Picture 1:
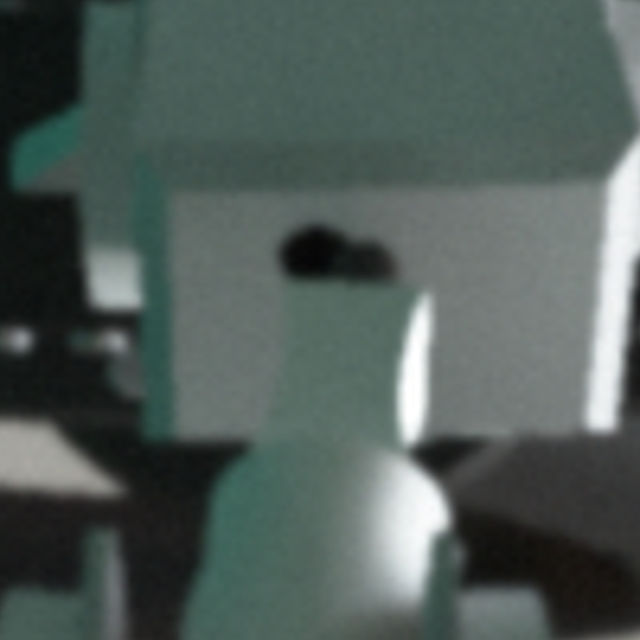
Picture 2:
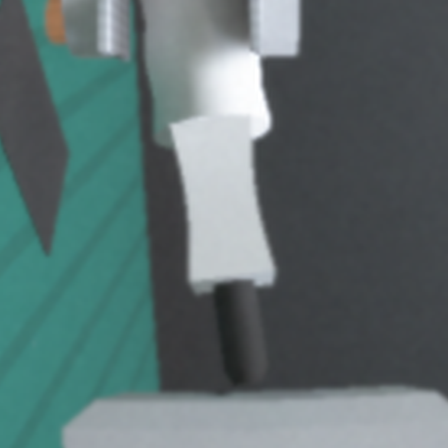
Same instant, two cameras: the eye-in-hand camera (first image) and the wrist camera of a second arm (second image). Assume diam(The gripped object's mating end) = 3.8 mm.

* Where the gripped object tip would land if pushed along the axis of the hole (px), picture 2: [248, 393]
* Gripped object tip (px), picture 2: [248, 383]
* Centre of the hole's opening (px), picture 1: [316, 256]
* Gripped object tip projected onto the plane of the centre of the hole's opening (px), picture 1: [366, 248]
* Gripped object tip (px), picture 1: [367, 257]
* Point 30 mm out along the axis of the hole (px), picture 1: [329, 639]
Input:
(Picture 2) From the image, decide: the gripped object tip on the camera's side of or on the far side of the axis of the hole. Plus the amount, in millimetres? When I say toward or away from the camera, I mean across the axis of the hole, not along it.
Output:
0.5 mm to the far side
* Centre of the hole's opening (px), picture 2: [215, 394]
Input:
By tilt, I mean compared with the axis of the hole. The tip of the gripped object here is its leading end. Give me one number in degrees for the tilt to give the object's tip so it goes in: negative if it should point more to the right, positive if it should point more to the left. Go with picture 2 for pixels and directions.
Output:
+6.9°
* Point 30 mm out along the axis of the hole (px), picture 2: [210, 65]
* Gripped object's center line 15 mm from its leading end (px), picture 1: [344, 417]
